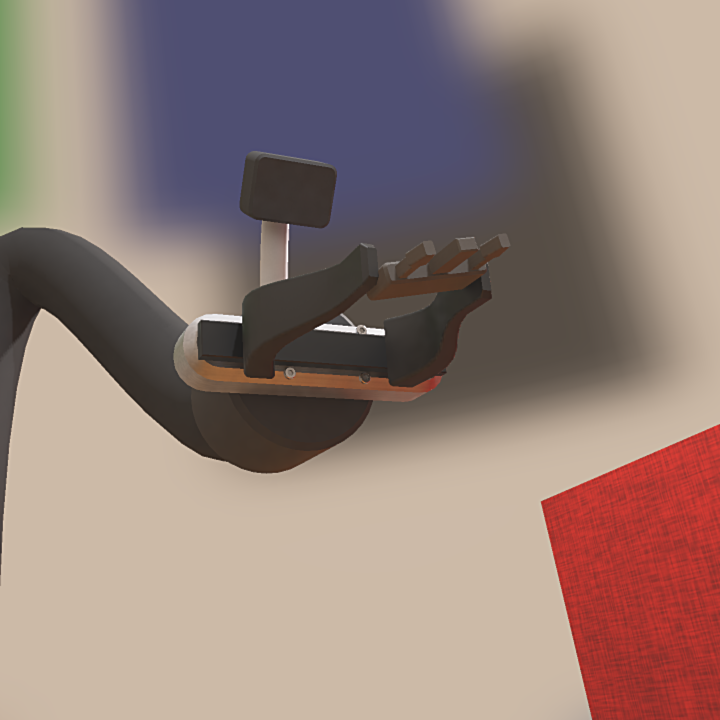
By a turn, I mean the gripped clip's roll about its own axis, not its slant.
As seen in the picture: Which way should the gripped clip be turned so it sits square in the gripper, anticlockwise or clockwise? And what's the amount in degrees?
13° clockwise
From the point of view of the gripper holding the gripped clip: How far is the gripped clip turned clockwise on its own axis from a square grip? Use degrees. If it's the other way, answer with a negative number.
13
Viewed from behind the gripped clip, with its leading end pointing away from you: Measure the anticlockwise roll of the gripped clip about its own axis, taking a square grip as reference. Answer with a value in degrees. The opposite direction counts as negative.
-13
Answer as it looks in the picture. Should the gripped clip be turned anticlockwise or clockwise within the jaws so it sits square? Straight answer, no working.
Clockwise
